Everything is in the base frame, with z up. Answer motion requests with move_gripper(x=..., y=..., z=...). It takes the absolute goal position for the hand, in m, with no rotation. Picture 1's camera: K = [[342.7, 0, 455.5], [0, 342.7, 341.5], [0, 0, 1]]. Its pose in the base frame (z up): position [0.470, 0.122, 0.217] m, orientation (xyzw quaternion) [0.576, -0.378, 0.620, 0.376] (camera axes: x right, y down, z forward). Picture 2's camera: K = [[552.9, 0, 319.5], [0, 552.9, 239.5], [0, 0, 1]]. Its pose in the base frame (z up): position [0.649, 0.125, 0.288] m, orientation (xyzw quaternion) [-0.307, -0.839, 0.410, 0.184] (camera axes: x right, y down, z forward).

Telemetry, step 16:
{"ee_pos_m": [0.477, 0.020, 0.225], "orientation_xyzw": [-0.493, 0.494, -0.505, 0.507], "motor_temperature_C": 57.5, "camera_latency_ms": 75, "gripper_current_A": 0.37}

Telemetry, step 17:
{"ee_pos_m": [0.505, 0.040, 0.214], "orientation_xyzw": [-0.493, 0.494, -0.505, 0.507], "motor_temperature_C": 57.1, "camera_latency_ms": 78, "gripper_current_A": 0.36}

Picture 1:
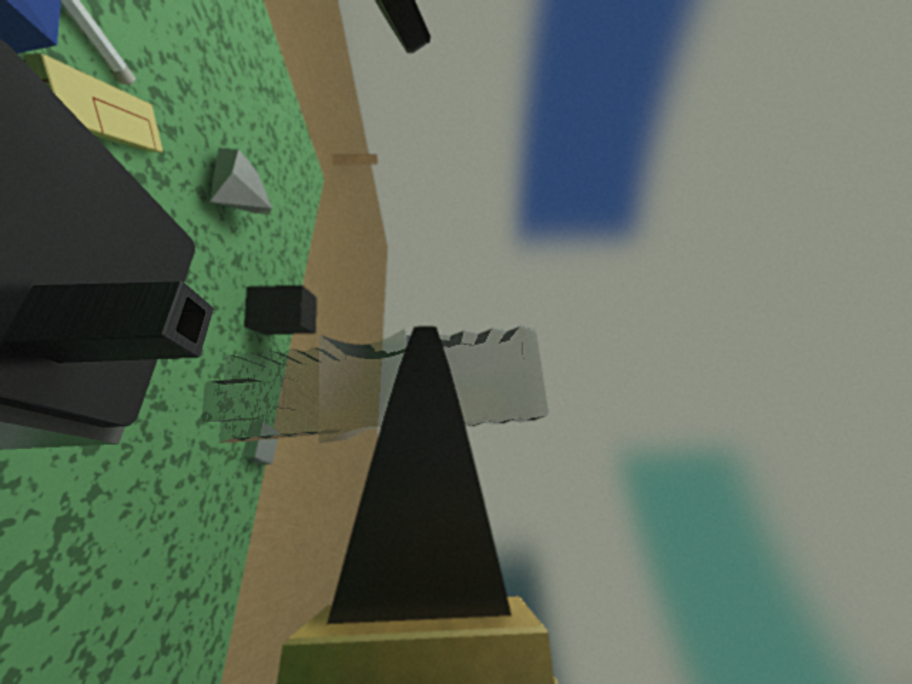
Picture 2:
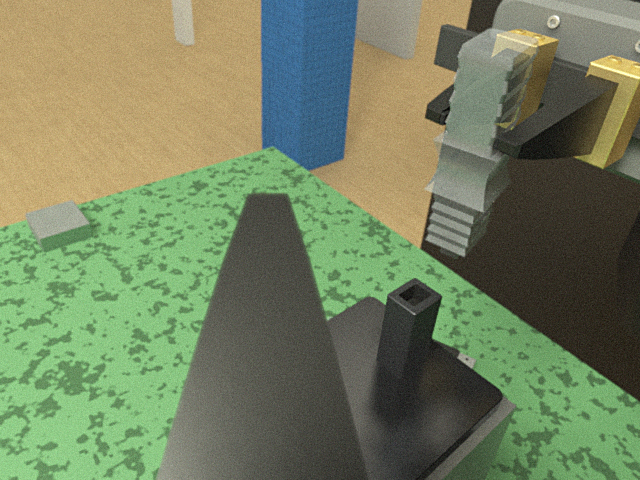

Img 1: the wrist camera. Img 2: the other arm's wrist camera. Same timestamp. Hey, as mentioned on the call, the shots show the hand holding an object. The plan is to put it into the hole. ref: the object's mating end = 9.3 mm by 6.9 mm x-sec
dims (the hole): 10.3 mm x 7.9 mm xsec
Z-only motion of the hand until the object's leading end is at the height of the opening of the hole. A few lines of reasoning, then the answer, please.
Now at [0.505, 0.040, 0.214]
Move by [0.000, 0.000, -0.010]
x: 0.505 + 0.000 = 0.505
y: 0.040 + 0.000 = 0.040
z: 0.214 - 0.010 = 0.204
Answer: move_gripper(x=0.505, y=0.040, z=0.204)
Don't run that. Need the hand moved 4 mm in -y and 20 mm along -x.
move_gripper(x=0.485, y=0.036, z=0.214)
